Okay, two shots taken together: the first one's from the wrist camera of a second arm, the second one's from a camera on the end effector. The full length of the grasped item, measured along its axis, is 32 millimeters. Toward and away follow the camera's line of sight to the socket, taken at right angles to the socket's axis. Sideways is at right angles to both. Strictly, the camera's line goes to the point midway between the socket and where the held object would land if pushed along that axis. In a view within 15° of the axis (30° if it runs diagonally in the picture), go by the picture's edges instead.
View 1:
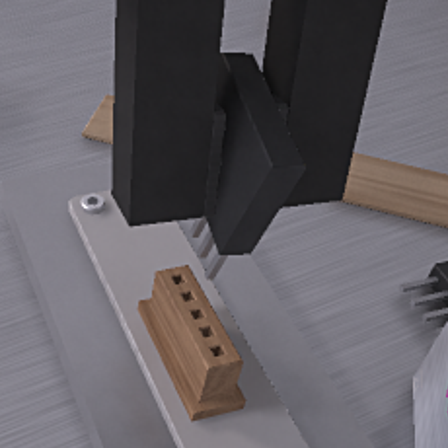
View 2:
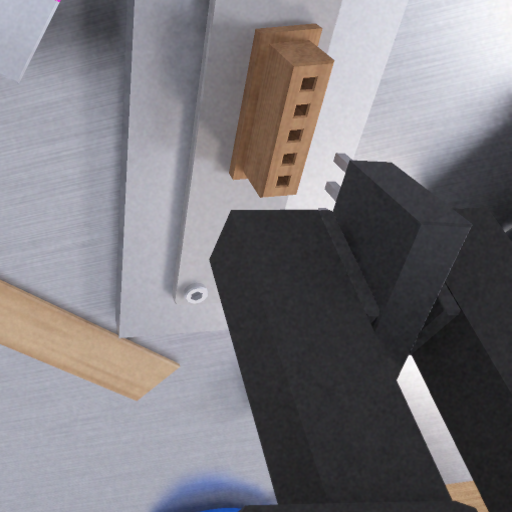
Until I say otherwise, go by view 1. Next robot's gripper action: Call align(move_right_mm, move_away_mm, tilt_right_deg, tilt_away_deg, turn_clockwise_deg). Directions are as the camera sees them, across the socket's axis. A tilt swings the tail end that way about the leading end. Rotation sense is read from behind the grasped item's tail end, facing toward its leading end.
align(4.0, -5.9, -12, 5, -5)
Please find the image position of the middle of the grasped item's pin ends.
x=194, y=234
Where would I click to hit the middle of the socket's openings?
x=197, y=313
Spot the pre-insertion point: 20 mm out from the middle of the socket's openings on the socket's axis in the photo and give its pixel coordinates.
x=214, y=241
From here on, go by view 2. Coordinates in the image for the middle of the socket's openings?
x=294, y=135
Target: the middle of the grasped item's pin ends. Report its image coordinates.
x=321, y=211
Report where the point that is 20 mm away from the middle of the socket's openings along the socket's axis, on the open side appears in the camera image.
x=342, y=191
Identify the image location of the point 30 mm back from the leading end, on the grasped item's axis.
x=396, y=304
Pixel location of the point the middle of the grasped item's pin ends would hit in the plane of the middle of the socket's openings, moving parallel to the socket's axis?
x=288, y=168
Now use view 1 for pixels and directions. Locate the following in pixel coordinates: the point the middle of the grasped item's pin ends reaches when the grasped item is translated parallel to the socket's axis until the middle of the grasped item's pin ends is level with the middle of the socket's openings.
x=183, y=289
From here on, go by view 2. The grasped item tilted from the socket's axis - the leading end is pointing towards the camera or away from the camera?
Away
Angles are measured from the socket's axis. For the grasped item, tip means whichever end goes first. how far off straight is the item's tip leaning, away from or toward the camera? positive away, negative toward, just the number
+12.6°
